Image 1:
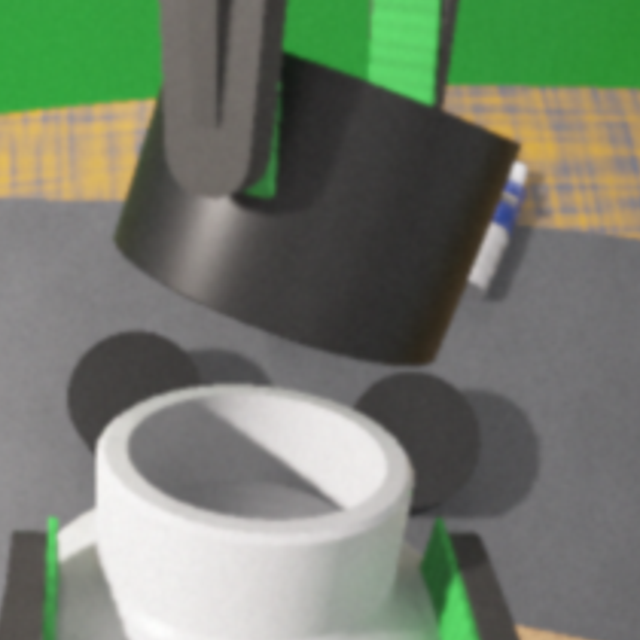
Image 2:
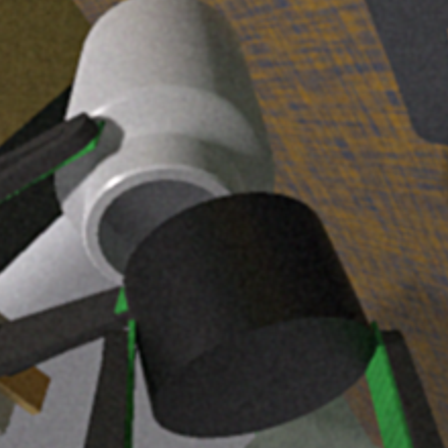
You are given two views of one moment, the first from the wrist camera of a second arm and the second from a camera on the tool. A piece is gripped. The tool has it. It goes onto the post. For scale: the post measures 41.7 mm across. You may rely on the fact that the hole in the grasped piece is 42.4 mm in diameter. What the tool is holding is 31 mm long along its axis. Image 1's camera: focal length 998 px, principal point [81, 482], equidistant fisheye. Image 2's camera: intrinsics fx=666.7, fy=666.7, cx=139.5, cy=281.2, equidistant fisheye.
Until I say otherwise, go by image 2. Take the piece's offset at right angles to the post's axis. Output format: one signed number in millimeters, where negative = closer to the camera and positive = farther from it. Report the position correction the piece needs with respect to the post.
4.5

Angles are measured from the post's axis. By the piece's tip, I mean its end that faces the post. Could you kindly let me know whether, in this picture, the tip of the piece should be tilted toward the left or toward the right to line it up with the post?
The tip should be tilted toward the right.

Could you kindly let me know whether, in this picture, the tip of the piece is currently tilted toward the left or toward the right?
The tip is tilted toward the left.

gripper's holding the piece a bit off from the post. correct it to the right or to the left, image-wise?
to the left

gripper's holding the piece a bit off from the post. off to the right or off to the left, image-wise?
to the right

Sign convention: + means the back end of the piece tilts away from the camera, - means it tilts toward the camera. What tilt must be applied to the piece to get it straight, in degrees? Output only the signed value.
-12

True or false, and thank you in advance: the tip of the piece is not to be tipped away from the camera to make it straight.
False

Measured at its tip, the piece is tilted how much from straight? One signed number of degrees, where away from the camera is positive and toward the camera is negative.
-12°
